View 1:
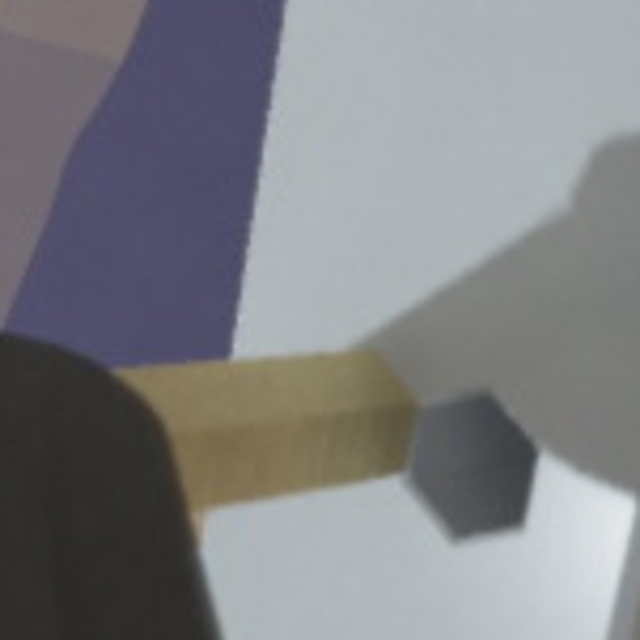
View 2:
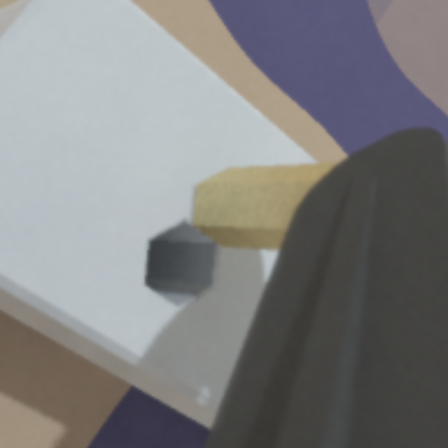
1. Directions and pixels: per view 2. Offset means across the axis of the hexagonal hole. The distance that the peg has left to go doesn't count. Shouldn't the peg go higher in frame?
No
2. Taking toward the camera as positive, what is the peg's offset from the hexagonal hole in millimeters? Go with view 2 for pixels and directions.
-6.5 mm
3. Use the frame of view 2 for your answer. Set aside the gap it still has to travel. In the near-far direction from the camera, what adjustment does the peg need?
Move it nearer the camera.
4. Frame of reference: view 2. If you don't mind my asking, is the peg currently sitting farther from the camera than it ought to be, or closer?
farther
